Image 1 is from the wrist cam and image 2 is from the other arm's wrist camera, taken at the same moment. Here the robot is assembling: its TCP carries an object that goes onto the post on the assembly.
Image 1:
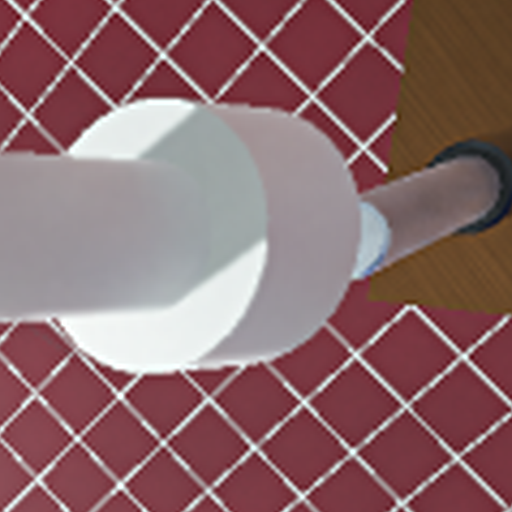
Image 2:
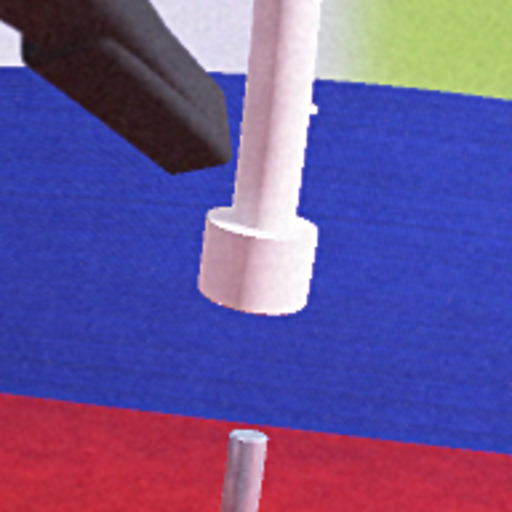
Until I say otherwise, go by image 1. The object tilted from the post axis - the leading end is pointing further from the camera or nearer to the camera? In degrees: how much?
nearer, 9°
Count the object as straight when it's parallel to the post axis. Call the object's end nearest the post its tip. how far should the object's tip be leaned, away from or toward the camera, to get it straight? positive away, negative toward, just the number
+9°
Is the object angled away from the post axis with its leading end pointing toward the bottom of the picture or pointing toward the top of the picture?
down
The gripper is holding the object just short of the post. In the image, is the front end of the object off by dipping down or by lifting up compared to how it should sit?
down
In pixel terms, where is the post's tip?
(346, 241)
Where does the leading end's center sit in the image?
(245, 238)
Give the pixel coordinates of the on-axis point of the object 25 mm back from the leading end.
(15, 238)
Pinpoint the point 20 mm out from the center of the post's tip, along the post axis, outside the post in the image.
(265, 276)
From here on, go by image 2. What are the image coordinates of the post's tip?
(248, 434)
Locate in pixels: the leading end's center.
(251, 294)
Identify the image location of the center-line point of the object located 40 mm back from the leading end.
(284, 34)
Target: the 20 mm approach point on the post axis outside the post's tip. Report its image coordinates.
(261, 311)
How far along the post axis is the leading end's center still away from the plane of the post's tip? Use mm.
22.9 mm
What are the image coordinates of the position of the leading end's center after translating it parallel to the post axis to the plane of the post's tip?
(237, 436)
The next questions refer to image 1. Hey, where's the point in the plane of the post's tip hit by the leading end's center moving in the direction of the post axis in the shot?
(341, 202)
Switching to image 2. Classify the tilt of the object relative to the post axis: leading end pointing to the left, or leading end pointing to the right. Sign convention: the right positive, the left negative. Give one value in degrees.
-4
